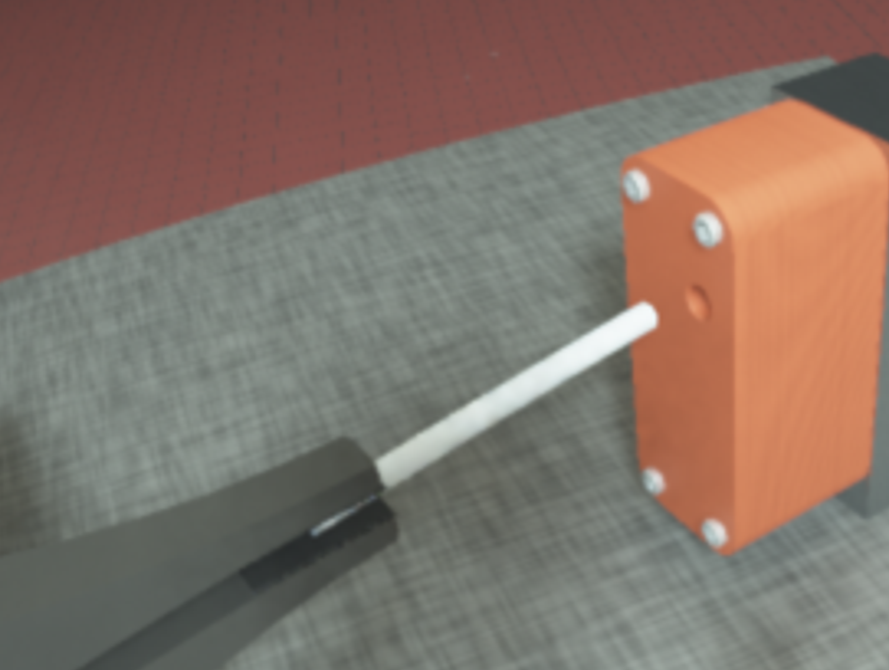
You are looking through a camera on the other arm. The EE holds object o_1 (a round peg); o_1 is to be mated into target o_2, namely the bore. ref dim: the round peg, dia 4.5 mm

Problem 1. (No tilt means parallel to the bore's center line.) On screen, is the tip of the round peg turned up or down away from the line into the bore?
up

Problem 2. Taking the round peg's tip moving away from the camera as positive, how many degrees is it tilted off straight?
3°

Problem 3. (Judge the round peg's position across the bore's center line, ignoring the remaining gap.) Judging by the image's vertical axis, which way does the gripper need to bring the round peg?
Down

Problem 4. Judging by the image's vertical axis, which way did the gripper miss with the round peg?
Up

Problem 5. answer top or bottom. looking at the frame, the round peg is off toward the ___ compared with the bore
top

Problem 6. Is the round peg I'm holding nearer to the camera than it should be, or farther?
It's farther than it should be.

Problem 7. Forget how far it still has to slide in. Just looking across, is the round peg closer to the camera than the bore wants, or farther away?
farther away
